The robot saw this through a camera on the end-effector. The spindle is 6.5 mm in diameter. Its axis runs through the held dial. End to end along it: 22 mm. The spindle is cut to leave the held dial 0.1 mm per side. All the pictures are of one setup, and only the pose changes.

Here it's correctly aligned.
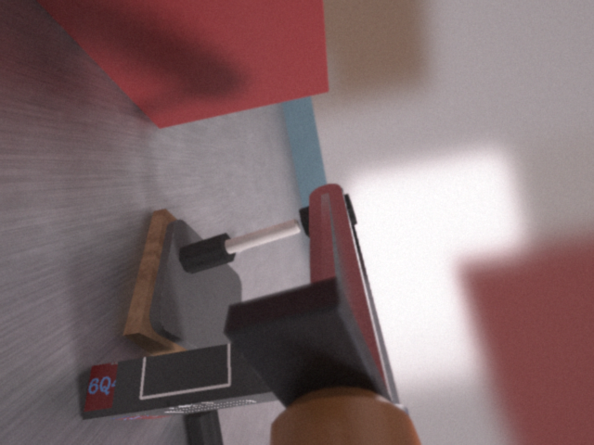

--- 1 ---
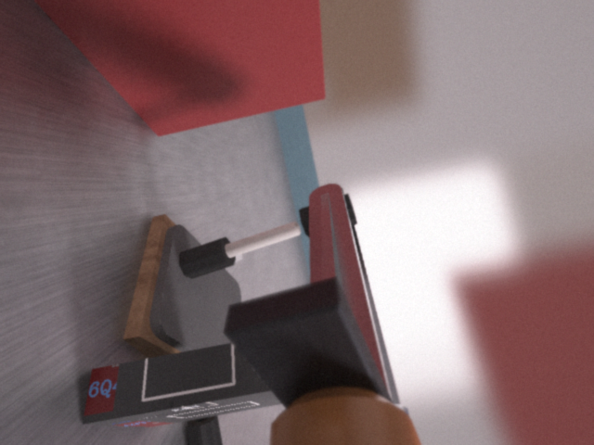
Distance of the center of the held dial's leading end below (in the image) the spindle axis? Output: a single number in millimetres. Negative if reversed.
-0.9
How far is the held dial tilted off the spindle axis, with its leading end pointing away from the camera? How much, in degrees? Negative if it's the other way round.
2
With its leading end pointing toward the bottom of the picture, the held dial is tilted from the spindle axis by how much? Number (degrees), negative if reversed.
-1
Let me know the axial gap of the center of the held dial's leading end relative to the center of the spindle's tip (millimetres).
3.1 mm

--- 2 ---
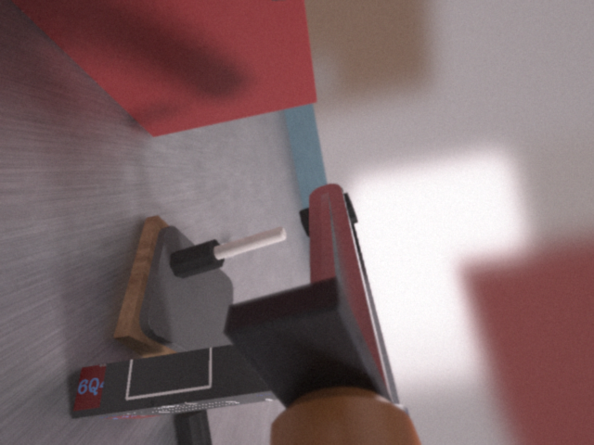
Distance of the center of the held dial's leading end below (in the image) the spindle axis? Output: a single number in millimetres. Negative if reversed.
-0.6
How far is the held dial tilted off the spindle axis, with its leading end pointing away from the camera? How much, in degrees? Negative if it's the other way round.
0
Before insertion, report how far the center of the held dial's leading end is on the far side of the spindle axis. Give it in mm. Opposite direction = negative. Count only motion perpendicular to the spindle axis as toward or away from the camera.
-3.9
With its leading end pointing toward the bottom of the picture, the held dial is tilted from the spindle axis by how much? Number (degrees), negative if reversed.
4
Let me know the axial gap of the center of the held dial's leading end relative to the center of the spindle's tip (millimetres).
11.3 mm

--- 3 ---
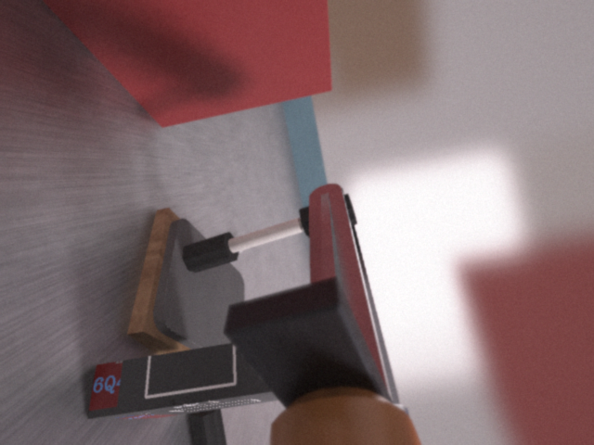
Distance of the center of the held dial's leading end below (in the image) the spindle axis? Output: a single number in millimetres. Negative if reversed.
0.0
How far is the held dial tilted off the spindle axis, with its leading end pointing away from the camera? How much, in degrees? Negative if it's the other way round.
0
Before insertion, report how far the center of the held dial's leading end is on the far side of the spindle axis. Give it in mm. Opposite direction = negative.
0.0
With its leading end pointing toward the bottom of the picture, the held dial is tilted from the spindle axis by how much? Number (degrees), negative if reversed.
0
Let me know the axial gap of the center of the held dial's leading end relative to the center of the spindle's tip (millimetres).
1.0 mm

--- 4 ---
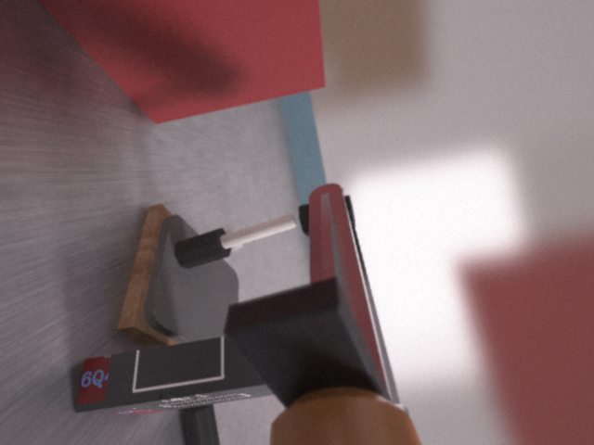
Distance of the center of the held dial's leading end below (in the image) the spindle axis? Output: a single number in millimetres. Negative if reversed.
1.4
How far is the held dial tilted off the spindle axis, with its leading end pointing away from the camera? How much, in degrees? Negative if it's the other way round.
1
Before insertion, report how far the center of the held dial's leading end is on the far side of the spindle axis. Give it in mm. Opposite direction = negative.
1.0
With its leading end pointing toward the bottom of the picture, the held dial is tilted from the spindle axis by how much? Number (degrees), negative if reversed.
-6
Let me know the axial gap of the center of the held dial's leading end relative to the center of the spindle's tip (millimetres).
3.4 mm

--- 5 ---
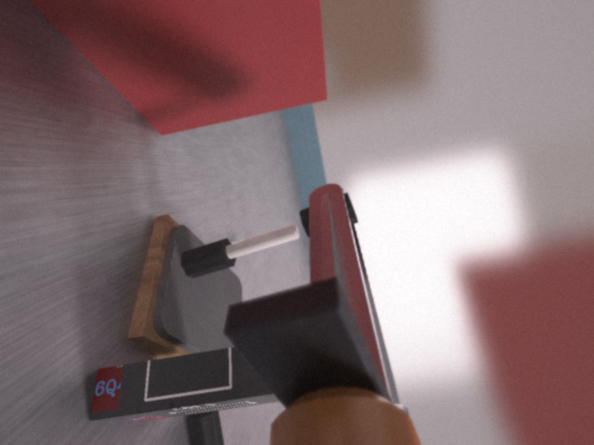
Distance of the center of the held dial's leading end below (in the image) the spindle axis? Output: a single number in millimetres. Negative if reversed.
-1.7
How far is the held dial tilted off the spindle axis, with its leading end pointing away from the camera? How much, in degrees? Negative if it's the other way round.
0
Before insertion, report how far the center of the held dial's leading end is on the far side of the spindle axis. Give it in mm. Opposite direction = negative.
-4.0
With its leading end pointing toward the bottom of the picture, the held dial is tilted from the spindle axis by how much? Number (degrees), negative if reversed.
3
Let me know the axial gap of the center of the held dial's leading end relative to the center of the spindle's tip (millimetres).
5.1 mm

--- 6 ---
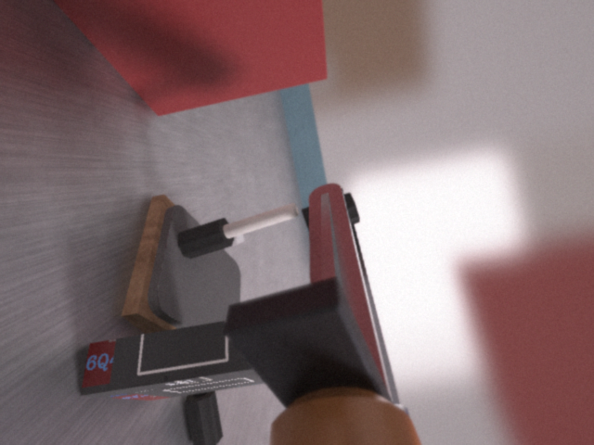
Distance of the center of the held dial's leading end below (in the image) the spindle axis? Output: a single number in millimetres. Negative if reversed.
7.5
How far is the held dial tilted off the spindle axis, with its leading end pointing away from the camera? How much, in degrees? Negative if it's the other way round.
-10
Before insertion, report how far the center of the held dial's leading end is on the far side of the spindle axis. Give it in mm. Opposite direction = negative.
-3.0
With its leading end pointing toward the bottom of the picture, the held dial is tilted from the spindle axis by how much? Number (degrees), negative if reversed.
2
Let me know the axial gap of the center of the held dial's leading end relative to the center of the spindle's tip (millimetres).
2.6 mm
